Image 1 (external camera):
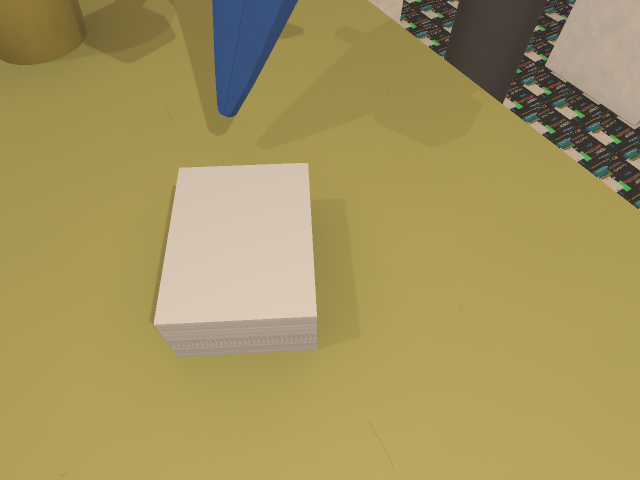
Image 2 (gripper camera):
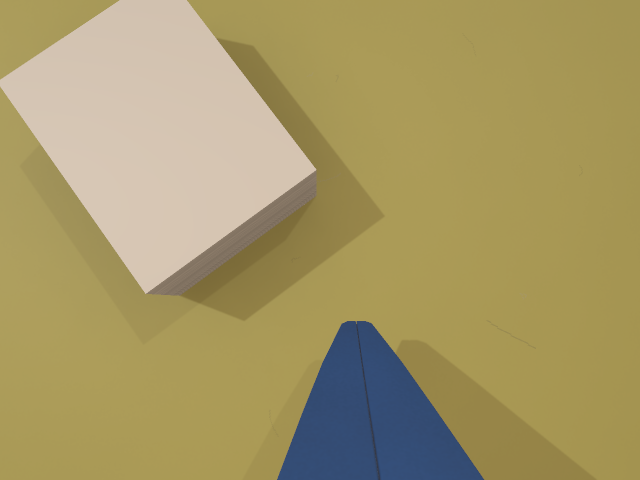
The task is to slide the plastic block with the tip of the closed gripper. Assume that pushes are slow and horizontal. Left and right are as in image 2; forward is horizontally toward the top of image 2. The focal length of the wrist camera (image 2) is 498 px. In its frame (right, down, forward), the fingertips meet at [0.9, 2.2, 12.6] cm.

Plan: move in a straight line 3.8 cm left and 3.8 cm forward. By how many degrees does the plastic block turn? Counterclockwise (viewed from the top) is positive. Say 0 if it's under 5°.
0

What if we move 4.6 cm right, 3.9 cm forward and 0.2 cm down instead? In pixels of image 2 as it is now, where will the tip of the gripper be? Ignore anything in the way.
[525, 179]

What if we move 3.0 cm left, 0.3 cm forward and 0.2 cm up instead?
[237, 317]

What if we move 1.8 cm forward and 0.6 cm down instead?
[353, 259]

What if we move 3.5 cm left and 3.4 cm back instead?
[213, 468]

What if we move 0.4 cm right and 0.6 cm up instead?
[375, 328]

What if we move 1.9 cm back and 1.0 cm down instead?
[352, 396]
